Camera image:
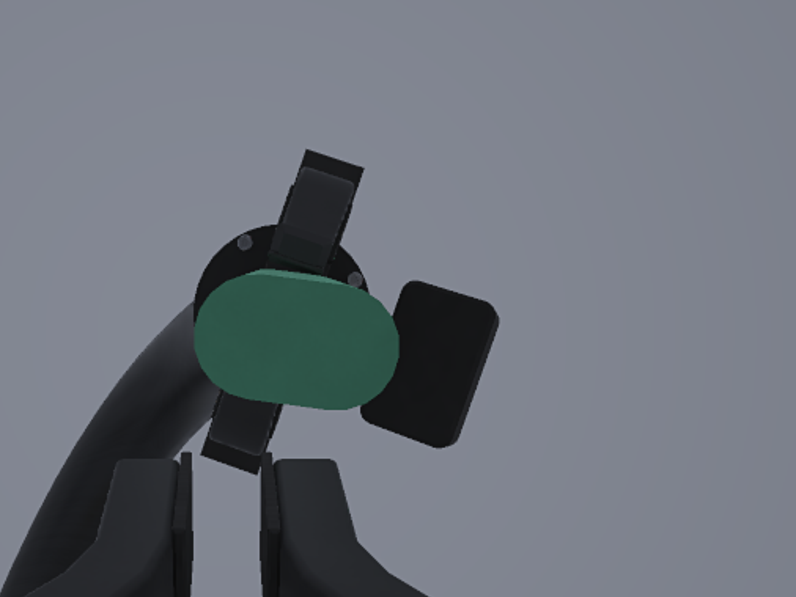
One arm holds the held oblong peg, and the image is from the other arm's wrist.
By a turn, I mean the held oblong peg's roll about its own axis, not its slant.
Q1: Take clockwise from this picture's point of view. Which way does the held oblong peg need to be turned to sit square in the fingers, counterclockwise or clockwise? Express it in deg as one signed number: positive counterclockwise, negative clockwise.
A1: -11
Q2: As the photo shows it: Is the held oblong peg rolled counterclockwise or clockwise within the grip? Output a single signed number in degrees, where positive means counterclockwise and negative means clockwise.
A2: +11
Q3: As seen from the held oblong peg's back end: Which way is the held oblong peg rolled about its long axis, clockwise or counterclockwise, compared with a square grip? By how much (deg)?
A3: clockwise, 11°
